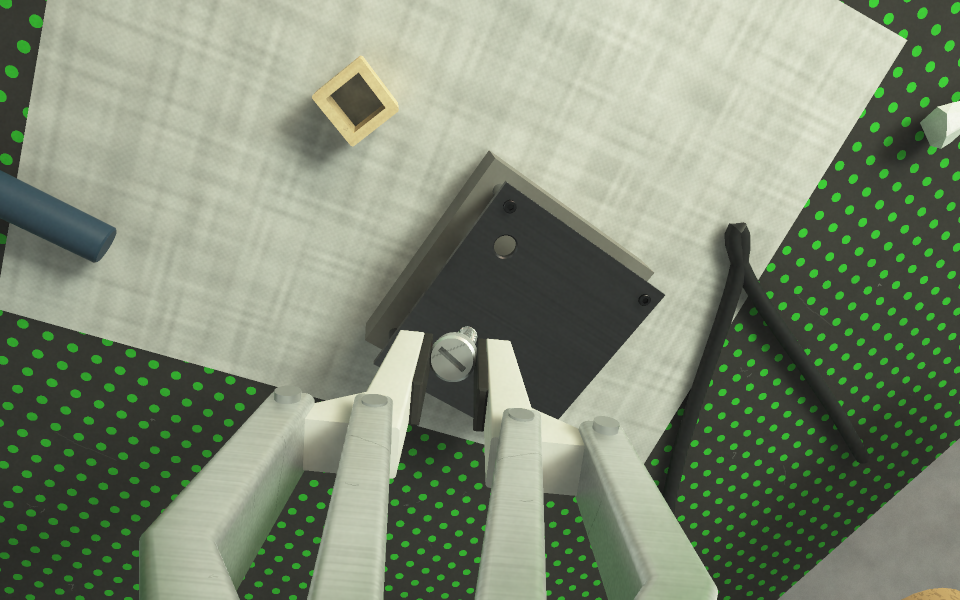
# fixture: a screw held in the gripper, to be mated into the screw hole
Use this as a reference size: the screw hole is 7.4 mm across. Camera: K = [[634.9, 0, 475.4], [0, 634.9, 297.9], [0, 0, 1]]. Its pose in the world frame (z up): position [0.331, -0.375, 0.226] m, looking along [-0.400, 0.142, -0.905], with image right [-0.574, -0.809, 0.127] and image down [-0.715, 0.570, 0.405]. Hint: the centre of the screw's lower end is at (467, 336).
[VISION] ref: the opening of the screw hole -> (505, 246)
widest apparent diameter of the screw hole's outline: 23 px
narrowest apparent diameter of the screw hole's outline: 21 px
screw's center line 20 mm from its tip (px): (458, 349)
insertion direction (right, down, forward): [-0.13, -0.41, 0.91]
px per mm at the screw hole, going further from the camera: 2.9
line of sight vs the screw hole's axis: 22°
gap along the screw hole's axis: 30.4 mm
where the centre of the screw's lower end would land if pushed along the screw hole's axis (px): (456, 294)
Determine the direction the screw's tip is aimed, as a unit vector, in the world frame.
[-0.38, 0.00, -0.93]
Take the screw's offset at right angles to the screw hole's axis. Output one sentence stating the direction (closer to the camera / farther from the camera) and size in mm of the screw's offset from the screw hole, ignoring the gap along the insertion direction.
The screw is 9.9 mm farther from the camera.
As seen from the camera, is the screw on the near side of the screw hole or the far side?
far
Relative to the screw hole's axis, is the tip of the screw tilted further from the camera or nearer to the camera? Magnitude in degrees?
21° further
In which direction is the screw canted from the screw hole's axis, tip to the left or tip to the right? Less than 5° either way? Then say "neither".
right
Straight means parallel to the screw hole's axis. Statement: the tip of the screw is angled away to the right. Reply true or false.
true
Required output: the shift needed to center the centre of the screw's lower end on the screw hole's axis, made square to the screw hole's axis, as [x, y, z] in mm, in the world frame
[3.7, -22.3, 0.0]
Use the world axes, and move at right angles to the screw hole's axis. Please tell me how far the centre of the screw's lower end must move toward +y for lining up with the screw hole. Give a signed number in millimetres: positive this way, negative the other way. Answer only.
-22.3
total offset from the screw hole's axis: 22.6 mm
